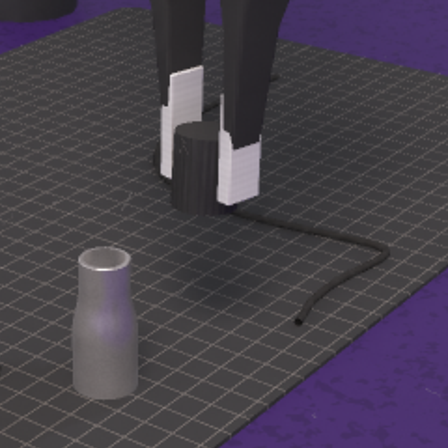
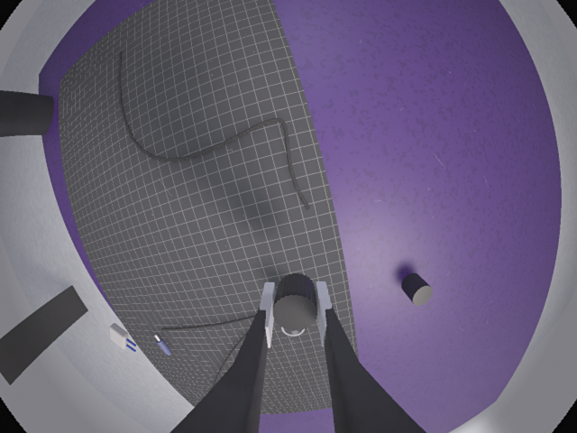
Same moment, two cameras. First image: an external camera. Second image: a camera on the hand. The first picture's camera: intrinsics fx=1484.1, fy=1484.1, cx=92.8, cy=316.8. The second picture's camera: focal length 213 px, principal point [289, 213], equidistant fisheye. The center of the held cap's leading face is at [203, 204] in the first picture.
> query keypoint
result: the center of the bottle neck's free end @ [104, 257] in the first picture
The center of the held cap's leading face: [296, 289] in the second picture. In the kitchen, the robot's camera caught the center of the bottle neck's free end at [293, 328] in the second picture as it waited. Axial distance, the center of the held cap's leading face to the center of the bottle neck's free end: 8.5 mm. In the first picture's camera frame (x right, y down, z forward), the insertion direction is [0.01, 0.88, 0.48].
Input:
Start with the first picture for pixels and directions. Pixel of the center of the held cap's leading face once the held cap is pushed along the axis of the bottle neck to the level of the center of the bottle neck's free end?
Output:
[203, 226]
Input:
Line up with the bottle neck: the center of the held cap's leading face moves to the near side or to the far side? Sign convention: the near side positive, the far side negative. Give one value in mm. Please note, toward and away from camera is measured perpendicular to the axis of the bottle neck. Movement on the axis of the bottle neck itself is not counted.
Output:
25.8
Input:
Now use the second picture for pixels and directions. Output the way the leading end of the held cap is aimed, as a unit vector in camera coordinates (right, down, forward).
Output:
[0.06, -0.14, 0.99]
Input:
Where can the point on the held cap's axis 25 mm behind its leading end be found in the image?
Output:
[294, 311]
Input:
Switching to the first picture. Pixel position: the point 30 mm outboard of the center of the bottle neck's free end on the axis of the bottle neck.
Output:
[104, 176]
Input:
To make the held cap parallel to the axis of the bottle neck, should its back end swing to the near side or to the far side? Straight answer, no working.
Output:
near side
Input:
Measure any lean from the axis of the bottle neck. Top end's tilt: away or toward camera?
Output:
away
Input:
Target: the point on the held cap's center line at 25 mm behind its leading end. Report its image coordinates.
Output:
[208, 136]
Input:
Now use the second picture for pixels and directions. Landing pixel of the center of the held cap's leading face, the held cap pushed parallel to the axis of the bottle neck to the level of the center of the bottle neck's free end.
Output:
[296, 282]
